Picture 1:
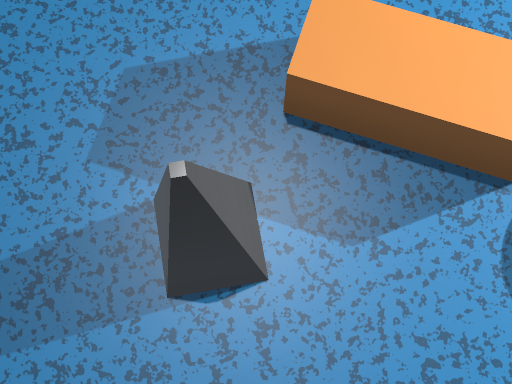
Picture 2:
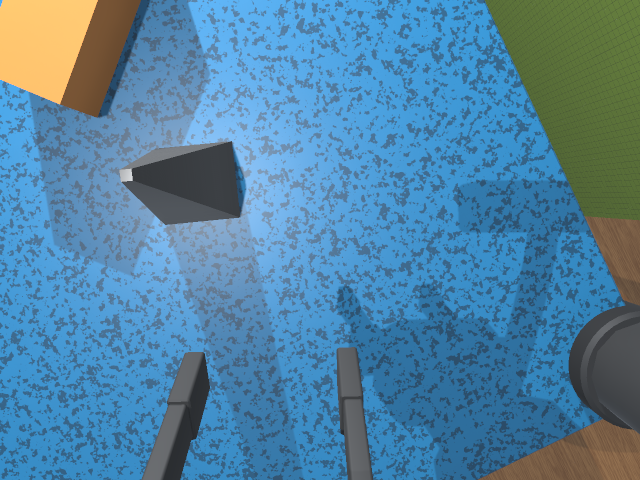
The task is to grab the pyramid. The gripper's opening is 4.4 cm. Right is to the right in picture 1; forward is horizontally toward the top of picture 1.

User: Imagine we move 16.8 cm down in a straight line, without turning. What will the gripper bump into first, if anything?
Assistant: Nothing
